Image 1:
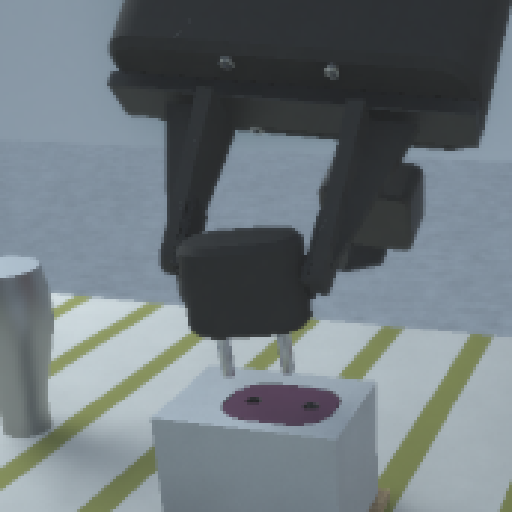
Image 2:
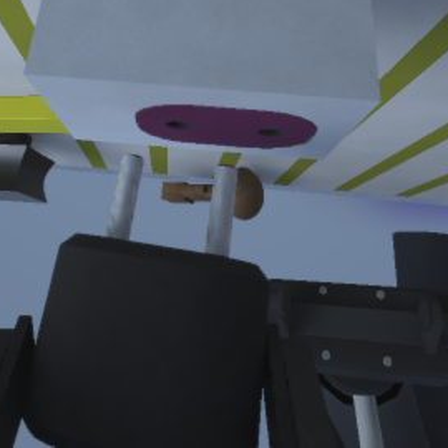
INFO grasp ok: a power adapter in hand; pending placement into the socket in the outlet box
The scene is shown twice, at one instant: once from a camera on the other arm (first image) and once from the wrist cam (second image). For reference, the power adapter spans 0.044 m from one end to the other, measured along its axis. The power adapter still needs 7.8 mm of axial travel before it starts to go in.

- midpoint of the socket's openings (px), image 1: (281, 403)
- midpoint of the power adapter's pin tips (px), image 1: (258, 374)
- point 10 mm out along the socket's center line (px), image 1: (280, 374)
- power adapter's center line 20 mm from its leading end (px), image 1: (249, 314)
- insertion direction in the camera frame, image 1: [0.02, 0.89, 0.45]
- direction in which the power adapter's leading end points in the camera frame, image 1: [0.09, 0.89, 0.44]
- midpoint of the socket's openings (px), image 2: (224, 129)
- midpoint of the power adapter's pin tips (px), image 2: (179, 160)
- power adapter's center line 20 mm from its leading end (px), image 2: (161, 274)
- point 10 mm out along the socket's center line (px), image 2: (221, 179)
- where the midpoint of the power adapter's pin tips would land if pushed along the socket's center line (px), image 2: (182, 121)
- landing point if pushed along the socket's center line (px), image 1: (260, 396)
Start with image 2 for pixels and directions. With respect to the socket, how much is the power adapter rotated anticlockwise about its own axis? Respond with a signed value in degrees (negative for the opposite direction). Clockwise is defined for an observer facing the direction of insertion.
13
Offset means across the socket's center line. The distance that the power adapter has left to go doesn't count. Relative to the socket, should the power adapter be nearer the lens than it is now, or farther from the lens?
Farther
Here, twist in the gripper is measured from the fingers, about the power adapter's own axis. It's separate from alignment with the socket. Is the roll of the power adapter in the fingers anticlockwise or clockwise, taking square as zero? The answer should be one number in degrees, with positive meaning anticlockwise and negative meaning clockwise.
13
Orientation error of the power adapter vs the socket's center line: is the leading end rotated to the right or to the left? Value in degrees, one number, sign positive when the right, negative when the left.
4
